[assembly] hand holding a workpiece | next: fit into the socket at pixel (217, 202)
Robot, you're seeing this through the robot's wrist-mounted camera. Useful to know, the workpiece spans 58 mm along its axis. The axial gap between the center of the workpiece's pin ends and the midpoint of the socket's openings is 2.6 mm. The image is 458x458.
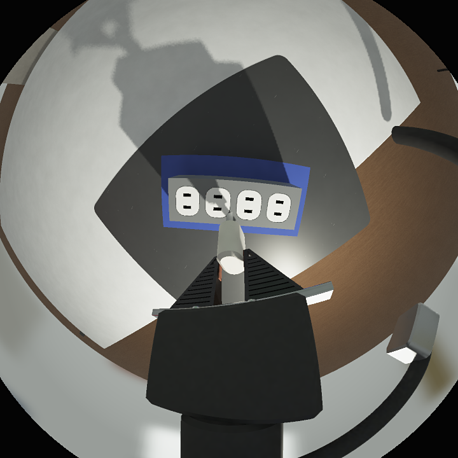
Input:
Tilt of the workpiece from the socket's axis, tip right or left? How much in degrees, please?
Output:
Left, 3 degrees

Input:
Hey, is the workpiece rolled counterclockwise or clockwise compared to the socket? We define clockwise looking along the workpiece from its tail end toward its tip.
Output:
Counterclockwise

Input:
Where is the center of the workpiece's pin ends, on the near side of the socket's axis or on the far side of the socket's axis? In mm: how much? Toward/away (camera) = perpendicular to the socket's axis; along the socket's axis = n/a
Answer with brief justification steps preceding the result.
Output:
Tip at [231, 218], socket at [217, 202]
Gap along the axis ≈ 2.6 mm
Pushed straight in, it lands at [231, 217]
Its miss has a component of 12.1 px to the far side
Scale that way ≈ 0.95 px/mm
Offset = 12.1 / 0.95 = 12.7 mm
So: Far side, 12.7 mm

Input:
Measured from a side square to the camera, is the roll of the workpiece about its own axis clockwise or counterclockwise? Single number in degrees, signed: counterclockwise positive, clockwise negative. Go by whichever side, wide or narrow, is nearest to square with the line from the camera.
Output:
+20

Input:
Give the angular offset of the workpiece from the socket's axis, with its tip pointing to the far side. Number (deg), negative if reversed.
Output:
-19

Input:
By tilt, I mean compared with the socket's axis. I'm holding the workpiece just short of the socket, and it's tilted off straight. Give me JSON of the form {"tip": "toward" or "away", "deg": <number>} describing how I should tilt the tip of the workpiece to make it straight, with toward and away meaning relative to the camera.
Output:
{"tip": "away", "deg": 19}
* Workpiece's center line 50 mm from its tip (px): [232, 257]
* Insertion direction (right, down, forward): [0.01, -0.40, 0.92]
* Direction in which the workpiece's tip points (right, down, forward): [0.01, -0.68, 0.73]
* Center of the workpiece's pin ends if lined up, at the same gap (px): [217, 203]
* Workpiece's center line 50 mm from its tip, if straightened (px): [231, 240]
